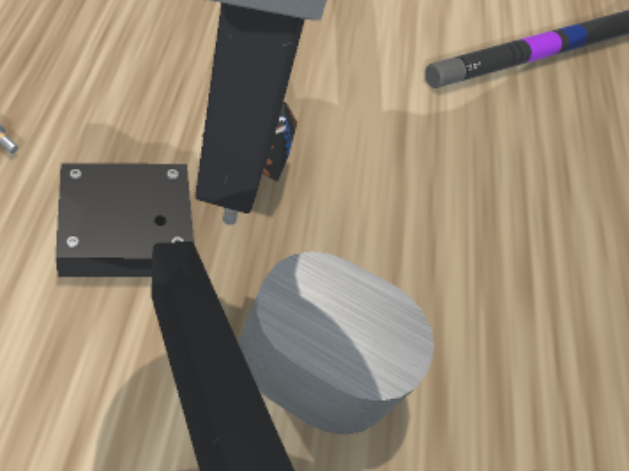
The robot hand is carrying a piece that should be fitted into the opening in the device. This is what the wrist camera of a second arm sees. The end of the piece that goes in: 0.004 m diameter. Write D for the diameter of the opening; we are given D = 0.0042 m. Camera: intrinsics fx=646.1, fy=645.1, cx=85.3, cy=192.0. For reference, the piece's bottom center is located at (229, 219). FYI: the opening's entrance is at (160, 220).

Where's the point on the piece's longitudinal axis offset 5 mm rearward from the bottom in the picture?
(231, 211)

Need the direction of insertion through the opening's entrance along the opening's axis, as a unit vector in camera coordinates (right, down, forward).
[0.02, 0.59, 0.80]

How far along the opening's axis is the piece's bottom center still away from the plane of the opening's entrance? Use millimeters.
22 mm

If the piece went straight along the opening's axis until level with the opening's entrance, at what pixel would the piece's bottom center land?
(219, 257)

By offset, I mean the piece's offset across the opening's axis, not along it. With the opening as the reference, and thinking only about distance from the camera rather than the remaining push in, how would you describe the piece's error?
Closer to the camera than the target

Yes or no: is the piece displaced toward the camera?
Yes

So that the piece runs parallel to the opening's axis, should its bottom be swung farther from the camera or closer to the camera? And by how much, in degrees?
Can't tell exactly from this view: somewhere between 27° closer and 3° farther. A closer look or another angle would help.
